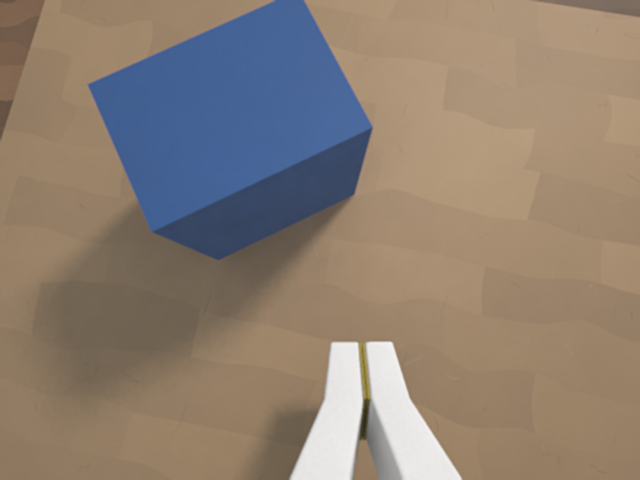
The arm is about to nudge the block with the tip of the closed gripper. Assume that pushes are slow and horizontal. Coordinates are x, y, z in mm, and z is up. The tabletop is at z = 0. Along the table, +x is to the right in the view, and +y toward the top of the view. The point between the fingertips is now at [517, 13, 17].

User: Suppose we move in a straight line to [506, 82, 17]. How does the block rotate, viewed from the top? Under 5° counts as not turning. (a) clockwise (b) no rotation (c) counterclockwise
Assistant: c

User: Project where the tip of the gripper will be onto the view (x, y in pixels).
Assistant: [320, 136]

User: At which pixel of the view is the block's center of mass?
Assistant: [250, 151]
